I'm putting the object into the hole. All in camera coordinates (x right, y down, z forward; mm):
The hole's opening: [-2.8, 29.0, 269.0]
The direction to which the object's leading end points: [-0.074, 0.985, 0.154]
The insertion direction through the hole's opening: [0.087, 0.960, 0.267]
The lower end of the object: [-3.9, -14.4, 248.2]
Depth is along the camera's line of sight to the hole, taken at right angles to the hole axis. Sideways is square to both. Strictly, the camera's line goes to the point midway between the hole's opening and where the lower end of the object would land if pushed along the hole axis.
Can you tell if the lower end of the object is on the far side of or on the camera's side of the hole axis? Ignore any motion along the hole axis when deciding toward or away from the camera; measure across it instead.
Camera's side

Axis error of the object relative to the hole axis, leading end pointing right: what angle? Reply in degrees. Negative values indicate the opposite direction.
-9.4

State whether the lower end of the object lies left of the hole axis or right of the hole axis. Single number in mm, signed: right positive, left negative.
+3

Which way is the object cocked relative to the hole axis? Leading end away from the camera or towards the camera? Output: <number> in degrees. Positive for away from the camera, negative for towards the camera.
-6.4
